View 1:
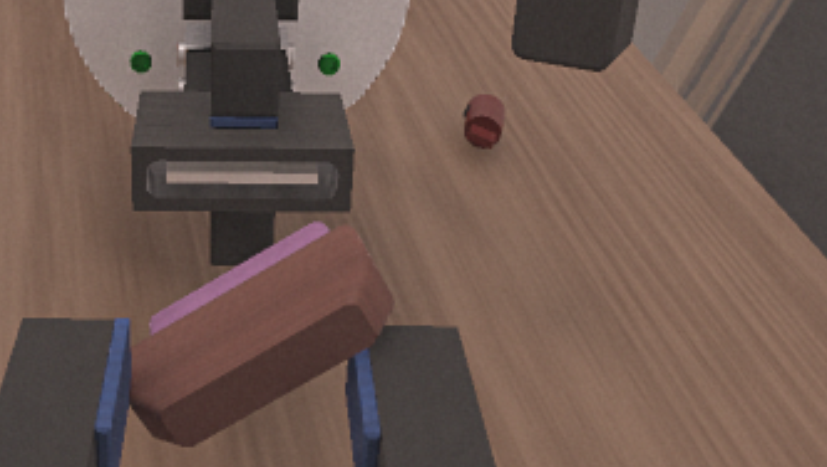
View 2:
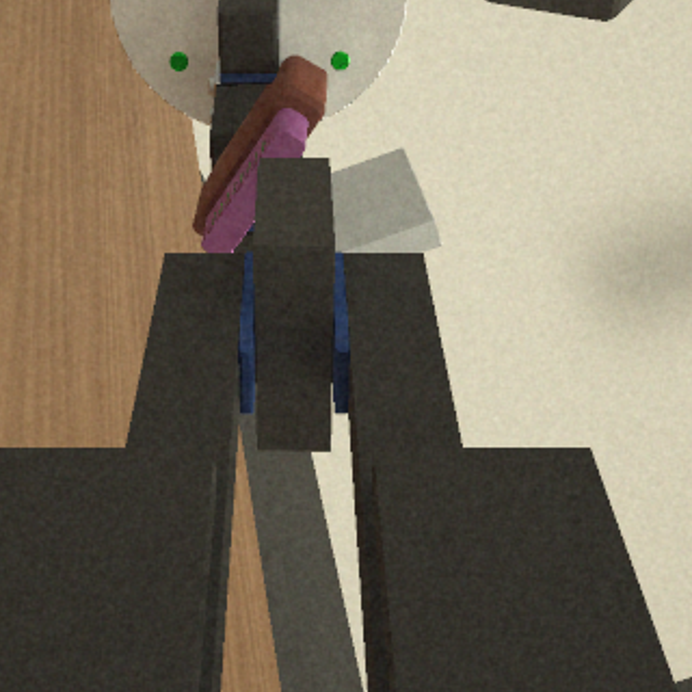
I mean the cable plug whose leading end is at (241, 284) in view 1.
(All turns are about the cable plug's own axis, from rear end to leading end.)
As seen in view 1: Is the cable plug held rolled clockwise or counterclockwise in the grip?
counterclockwise

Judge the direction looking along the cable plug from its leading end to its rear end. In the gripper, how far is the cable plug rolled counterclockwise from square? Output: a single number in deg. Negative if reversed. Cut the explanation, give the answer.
-31.3

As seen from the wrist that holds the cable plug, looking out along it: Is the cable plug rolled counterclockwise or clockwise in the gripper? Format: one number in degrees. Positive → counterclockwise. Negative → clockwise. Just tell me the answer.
+31.3
